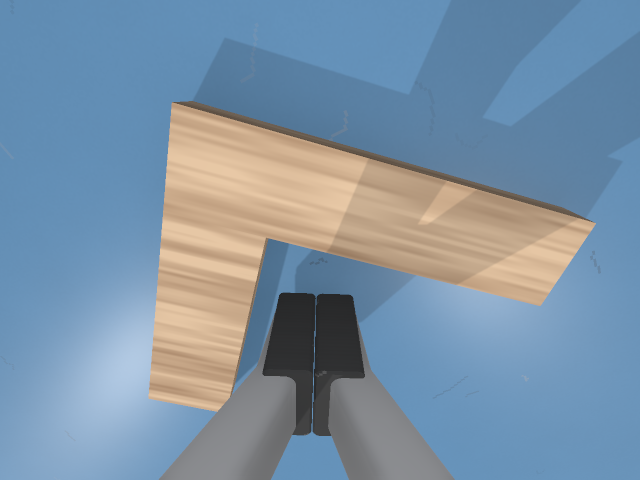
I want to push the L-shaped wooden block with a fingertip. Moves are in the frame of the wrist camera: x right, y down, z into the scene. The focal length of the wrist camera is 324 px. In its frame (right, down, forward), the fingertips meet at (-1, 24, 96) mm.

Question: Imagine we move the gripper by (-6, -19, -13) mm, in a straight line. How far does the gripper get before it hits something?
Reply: About 13 mm
